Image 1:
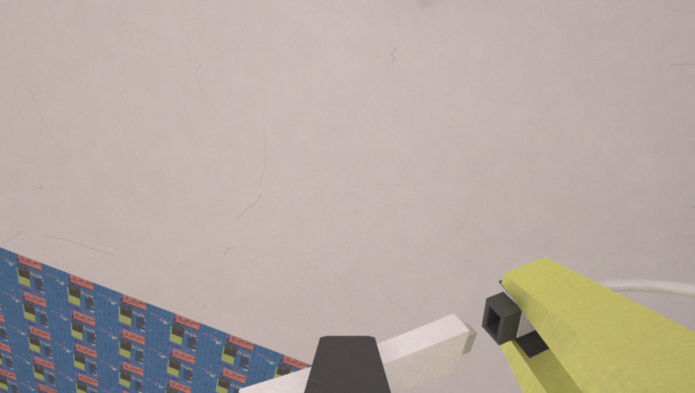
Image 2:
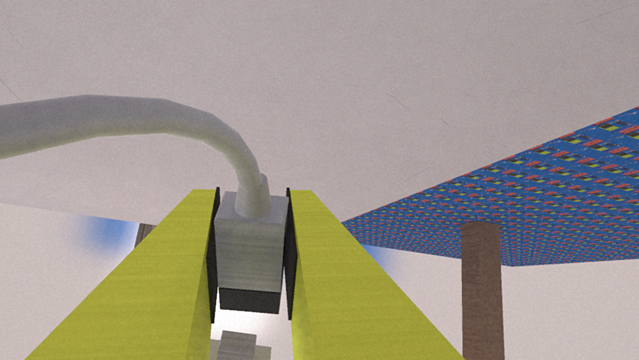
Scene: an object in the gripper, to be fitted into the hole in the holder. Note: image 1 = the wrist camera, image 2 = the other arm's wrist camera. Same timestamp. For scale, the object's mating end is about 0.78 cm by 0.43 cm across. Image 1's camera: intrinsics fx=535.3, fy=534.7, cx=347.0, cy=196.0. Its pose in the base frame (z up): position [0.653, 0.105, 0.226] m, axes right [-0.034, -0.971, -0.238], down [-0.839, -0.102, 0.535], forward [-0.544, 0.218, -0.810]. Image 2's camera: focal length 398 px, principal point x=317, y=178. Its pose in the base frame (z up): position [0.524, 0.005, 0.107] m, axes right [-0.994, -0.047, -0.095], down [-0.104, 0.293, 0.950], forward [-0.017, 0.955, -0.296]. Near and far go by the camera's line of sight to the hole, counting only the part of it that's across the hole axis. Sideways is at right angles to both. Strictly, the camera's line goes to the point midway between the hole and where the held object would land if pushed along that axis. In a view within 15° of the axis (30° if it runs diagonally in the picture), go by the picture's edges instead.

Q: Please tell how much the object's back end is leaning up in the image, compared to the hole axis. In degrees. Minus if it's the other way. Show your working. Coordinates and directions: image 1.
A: Tip at x=469, y=337
20 mm back along its center line: x=412, y=359
If it were straight, that would be at x=408, y=362
The difference has a component of 1.6 px up in the image
At about 3.91 px/mm, that's 1.6 / 3.91 = 0.4 mm
Its back end leans asin(0.4 / 20) = 1° that way, so its tip points down in the image
Final answer: 1
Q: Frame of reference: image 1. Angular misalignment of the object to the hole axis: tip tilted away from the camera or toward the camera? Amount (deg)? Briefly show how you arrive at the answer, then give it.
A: Tip at x=469, y=337
20 mm back along its center line: x=412, y=359
If it were straight, that would be at x=408, y=362
The difference has a component of 4.3 px toward the camera
At about 1.29 px/mm, that's 4.3 / 1.29 = 3.3 mm
Its back end leans asin(3.3 / 20) = 9° that way, so its tip points away from the camera
Final answer: Away, 9 deg
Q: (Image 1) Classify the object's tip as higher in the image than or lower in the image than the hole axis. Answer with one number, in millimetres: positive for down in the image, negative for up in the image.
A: 1.3
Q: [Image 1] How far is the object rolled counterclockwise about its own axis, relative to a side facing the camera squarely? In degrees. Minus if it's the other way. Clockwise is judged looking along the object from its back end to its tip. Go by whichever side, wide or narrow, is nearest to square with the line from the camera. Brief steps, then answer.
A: Across its tip, its midline runs from x=464, y=331 to x=474, y=342
Square to the camera, that would run from x=466, y=329 to x=472, y=344
So it's rolled about 32° counterclockwise
Final answer: 32
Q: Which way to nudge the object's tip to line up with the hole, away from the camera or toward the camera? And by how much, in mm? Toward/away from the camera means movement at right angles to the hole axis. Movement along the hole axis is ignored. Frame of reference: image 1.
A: Away, 4.0 mm
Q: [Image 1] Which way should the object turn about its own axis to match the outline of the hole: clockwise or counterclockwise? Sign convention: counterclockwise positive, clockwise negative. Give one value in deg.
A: 3
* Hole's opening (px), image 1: x=492, y=322
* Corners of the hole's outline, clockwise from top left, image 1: x=489, y=307, x=499, y=317, x=495, y=336, x=486, y=326
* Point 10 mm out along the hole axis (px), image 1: x=464, y=333
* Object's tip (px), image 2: x=238, y=339
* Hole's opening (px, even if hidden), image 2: x=252, y=295
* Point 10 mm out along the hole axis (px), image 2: x=252, y=324
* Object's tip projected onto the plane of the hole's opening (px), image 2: x=237, y=307
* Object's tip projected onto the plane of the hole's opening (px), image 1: x=500, y=323
